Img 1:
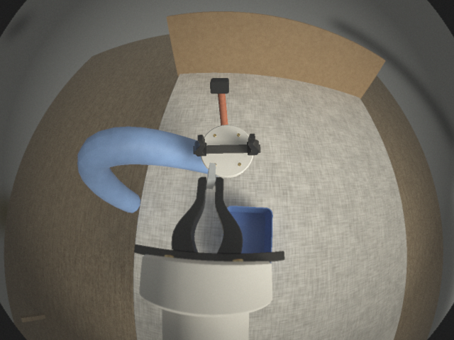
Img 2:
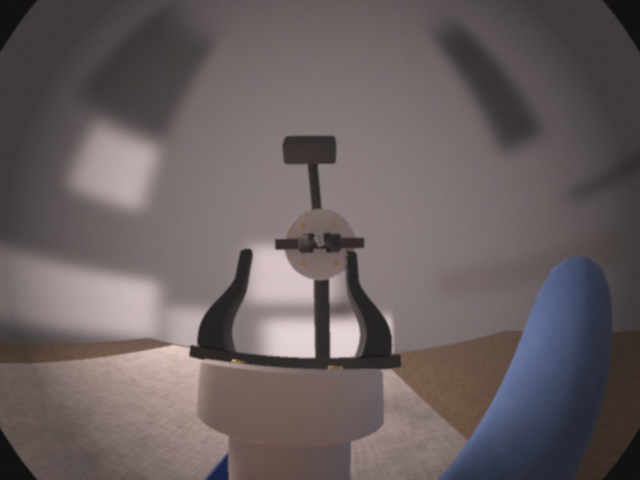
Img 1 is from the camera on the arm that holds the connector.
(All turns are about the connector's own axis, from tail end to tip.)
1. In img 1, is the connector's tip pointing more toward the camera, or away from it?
Away
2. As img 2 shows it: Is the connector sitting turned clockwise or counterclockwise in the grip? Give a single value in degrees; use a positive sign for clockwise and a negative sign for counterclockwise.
-12.0
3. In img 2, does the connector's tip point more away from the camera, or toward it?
Toward
